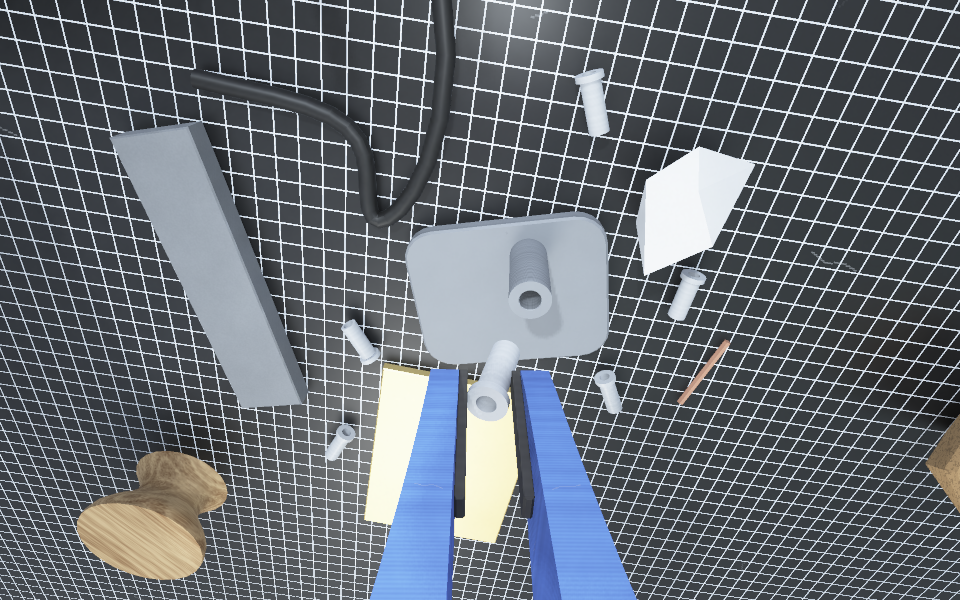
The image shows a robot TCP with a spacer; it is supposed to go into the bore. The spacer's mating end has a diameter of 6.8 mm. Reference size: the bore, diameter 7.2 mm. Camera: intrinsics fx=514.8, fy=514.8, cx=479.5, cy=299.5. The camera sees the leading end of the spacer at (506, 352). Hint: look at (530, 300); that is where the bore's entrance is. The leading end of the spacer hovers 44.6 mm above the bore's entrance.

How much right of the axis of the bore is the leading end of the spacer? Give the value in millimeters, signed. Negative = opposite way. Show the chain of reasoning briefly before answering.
Tip at (506, 352), bore at (530, 300)
Gap along the axis ≈ 44.6 mm
Pushed straight in, it lands at (508, 267)
Its miss has a component of 21.4 px left
Scale that way ≈ 3.15 px/mm
Offset = 21.4 / 3.15 = 6.8 mm
Answer: -6.8
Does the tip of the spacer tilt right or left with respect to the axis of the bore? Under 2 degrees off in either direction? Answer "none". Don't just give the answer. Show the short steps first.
Tip at (506, 352)
10 mm back along its center line: (496, 377)
If it were straight, that would be at (505, 378)
The difference has a component of 8.8 px left
At about 4.5 px/mm, that's 8.8 / 4.5 = 2.0 mm
Its back end leans asin(2.0 / 10) = 12° that way, so its tip points right
Answer: Right
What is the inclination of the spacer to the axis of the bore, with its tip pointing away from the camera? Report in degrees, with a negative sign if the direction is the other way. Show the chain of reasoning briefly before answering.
Tip at (506, 352)
10 mm back along its center line: (496, 377)
If it were straight, that would be at (505, 378)
The difference has a component of 0.8 px toward the camera
At about 3.53 px/mm, that's 0.8 / 3.53 = 0.2 mm
Its back end leans asin(0.2 / 10) = 1° that way, so its tip points away from the camera
Answer: 1
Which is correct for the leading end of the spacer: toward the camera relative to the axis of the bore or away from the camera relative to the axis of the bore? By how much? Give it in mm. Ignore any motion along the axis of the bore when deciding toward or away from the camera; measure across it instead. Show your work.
Tip at (506, 352), bore at (530, 300)
Gap along the axis ≈ 44.6 mm
Pushed straight in, it lands at (508, 267)
Its miss has a component of 33.7 px toward the camera
Scale that way ≈ 2.75 px/mm
Offset = 33.7 / 2.75 = 12.3 mm
Answer: Toward, 12.3 mm
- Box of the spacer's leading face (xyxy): [492, 340, 520, 363]
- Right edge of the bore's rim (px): (541, 300)
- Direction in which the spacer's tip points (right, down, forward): [0.26, -0.48, 0.84]
